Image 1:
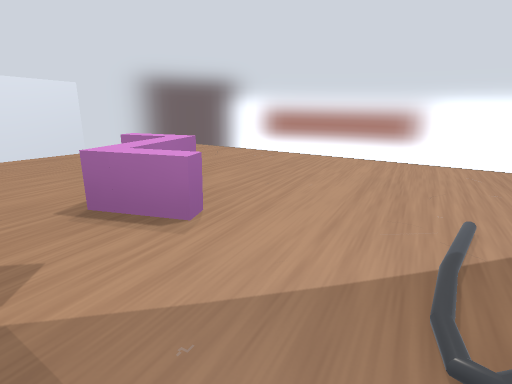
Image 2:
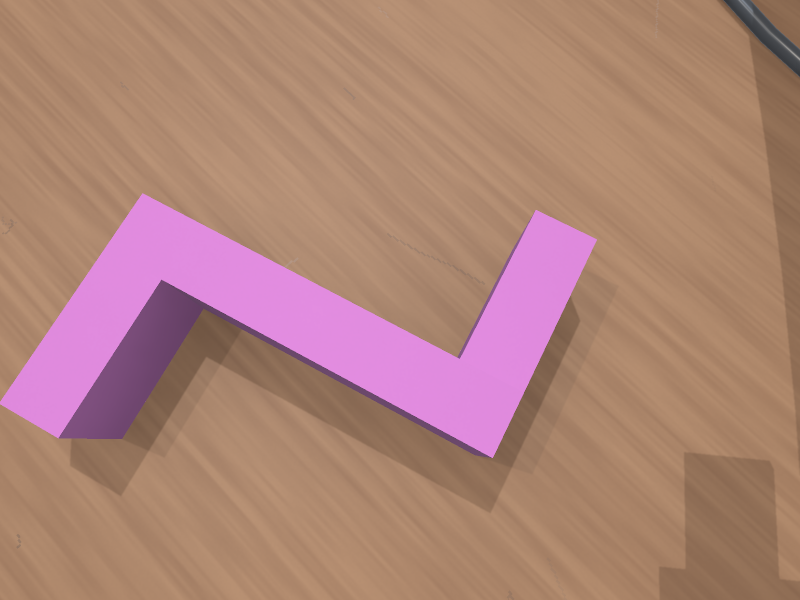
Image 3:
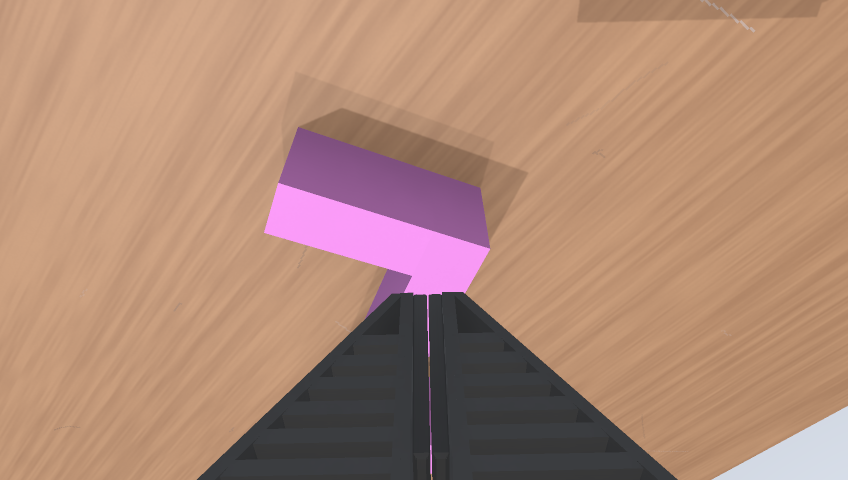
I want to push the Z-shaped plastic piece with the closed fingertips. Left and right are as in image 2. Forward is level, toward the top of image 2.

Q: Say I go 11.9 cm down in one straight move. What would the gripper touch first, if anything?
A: The table
